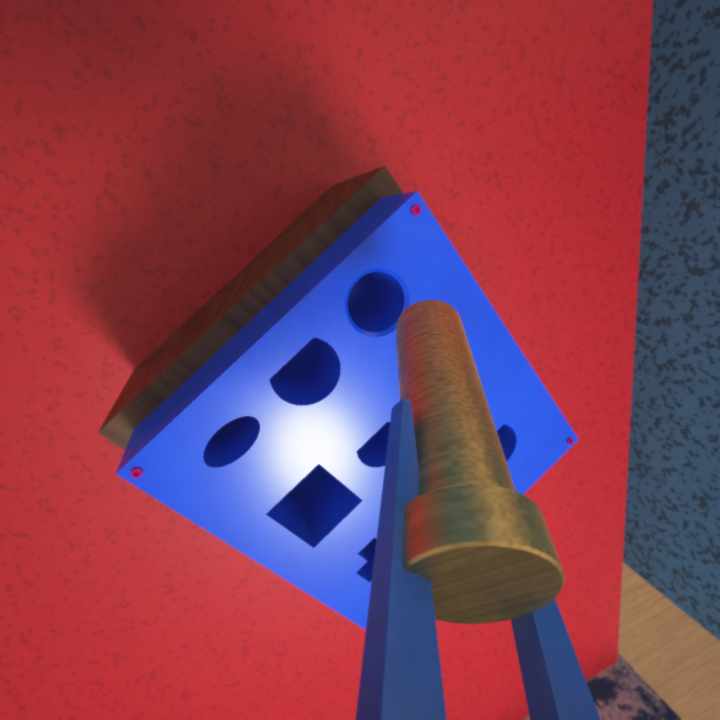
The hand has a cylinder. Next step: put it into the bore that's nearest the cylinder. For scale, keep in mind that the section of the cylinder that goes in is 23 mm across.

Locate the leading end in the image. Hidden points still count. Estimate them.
(428, 329)

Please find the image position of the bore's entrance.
(378, 303)

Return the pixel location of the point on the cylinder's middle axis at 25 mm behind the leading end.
(436, 372)

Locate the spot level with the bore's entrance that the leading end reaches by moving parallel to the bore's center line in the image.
(379, 306)

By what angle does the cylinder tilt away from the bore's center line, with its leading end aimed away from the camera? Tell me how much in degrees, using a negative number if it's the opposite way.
11

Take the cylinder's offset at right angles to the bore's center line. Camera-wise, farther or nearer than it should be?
Farther

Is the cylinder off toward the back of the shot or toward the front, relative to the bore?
Toward the back

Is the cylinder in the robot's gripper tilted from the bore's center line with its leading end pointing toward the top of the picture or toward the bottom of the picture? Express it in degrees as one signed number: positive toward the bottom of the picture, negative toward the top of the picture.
-26

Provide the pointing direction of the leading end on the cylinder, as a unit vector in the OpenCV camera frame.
[0.04, -0.59, 0.81]

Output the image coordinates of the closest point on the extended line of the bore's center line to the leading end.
(426, 325)

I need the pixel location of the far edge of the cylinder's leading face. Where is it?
(454, 343)

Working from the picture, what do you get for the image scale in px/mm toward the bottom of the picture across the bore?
2.2
